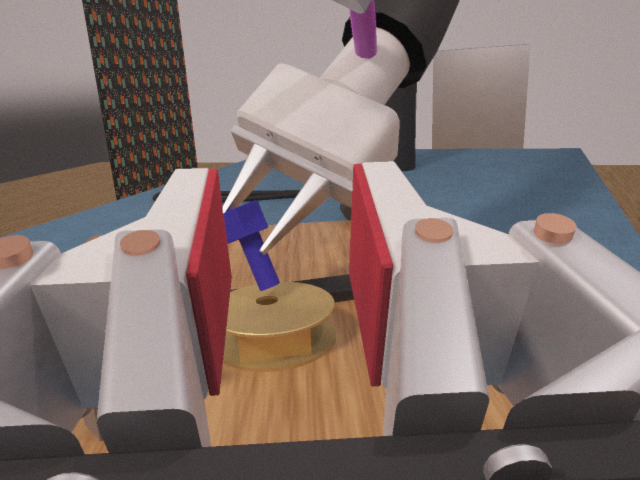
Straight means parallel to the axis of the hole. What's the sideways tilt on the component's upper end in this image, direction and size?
Left, 17°
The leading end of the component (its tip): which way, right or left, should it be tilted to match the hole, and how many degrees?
Left, 17°
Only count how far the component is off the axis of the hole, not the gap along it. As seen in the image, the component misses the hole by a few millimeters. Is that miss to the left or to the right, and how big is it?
To the right, 2.4 mm
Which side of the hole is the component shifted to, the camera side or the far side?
The far side, 3.5 mm.
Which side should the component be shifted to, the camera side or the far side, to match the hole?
The camera side, 3.5 mm.
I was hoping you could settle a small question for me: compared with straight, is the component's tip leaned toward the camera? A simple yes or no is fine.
Yes
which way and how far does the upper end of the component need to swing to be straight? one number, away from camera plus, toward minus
-15°
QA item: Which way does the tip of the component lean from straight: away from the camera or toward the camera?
The tip leans 15° toward the camera.
